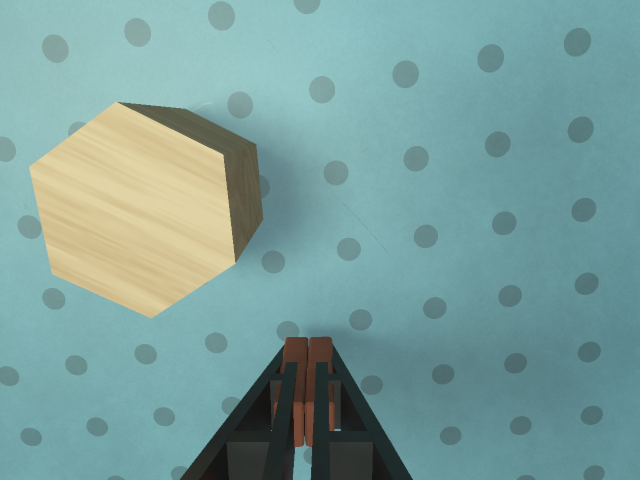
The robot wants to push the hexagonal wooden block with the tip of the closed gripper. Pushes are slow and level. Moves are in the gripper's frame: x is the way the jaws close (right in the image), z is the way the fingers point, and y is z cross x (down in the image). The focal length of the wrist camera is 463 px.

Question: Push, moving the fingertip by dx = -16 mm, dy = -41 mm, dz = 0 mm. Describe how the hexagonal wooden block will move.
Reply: It slides, and turns counterclockwise by about 10° (seen from above).

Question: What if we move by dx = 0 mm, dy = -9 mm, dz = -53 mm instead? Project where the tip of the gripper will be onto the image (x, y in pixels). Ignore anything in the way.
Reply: [298, 463]

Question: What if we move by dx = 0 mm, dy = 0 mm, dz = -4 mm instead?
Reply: [308, 360]

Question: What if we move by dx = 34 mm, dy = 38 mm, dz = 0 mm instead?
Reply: [425, 470]

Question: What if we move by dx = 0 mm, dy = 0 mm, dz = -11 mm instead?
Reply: [307, 374]
